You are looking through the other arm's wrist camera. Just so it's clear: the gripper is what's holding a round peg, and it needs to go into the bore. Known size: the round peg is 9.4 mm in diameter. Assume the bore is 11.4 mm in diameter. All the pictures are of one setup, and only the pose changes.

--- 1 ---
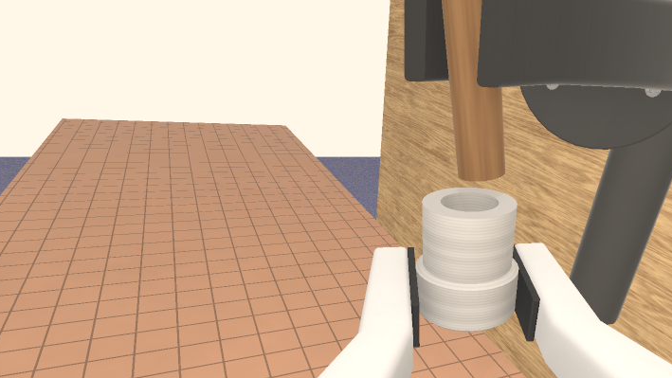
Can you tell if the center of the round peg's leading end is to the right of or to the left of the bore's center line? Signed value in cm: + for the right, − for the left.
0.21
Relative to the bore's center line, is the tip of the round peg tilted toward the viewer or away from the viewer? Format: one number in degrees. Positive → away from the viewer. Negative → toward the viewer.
2

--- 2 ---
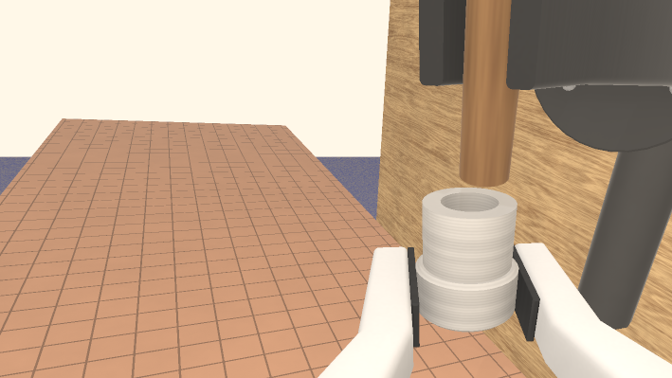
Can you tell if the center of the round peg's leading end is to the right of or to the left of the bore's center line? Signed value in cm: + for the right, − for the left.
0.25
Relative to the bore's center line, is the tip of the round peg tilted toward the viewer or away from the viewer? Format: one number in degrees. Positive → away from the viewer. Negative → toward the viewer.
10

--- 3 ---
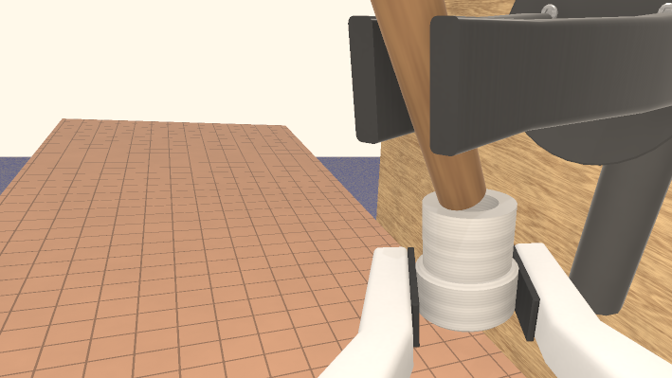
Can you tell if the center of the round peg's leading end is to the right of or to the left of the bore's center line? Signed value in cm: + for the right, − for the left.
-0.16
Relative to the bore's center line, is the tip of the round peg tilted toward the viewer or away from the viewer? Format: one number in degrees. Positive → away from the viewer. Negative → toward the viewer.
25

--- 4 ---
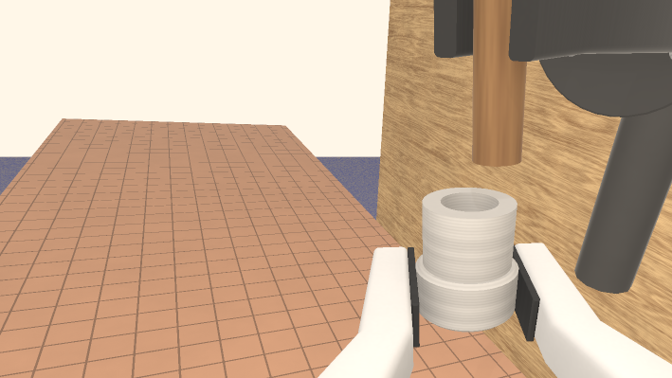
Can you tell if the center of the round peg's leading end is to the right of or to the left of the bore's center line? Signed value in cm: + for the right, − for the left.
0.48
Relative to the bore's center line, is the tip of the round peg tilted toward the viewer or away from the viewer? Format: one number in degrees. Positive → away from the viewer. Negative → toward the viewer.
-1

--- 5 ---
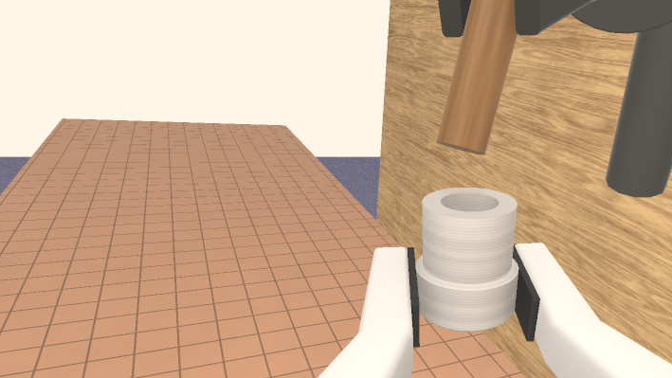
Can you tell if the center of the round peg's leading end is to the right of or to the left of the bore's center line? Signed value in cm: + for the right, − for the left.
-0.21
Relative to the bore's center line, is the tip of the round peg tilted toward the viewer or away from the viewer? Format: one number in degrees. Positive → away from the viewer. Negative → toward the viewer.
-17

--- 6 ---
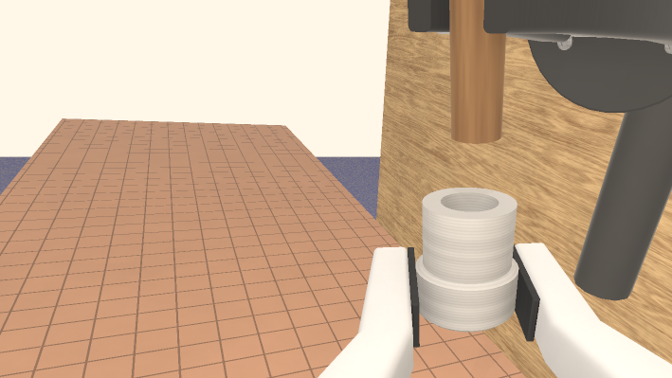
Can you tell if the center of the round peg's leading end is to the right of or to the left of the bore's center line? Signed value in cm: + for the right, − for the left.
0.07
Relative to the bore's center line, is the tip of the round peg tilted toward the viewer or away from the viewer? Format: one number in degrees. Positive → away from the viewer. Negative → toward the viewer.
5

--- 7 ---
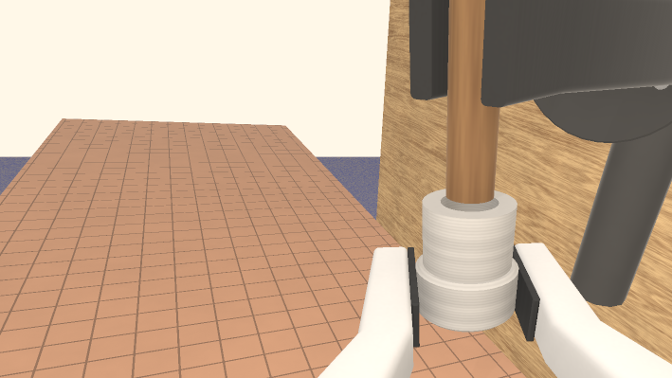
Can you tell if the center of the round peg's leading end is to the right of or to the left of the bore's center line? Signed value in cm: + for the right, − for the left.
0.00
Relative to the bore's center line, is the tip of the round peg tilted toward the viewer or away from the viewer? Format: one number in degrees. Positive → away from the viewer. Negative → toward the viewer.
0

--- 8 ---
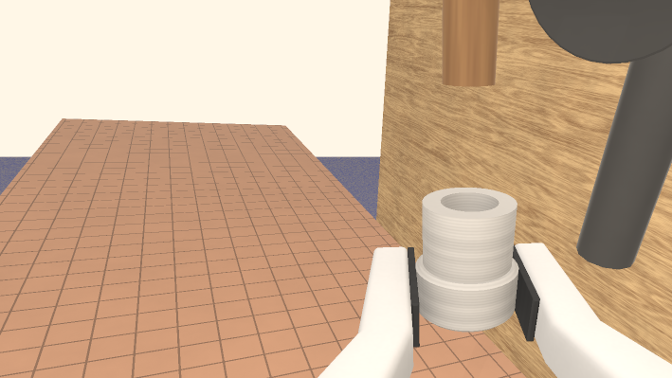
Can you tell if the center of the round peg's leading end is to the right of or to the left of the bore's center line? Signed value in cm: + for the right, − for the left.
-0.11
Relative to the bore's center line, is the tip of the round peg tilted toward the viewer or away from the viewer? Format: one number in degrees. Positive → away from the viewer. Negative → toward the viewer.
0
